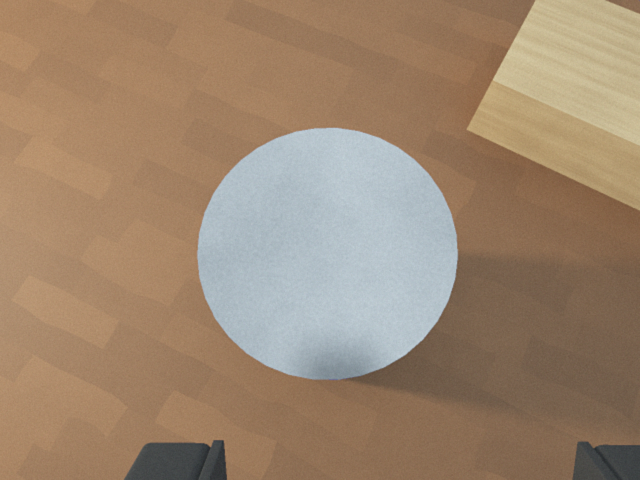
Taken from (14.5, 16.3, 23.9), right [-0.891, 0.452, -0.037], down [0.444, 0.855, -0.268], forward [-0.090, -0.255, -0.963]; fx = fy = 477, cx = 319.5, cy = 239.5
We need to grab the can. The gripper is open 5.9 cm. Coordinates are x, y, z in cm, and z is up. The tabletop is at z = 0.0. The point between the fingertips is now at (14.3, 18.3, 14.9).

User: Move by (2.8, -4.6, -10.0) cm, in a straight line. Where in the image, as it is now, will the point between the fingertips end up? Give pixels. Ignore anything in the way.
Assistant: (247, 342)

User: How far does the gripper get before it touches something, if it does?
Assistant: About 6.1 cm

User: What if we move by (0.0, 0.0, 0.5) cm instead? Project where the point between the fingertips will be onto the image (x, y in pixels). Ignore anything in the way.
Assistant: (400, 479)

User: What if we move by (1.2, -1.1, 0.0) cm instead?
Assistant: (305, 447)

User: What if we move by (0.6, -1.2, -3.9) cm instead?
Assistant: (336, 406)

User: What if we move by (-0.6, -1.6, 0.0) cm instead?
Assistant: (382, 373)

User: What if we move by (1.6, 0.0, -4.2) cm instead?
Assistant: (322, 470)

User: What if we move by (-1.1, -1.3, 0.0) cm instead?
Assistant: (414, 370)

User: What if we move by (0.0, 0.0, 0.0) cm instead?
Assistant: (398, 476)

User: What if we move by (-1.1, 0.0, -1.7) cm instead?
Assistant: (435, 431)
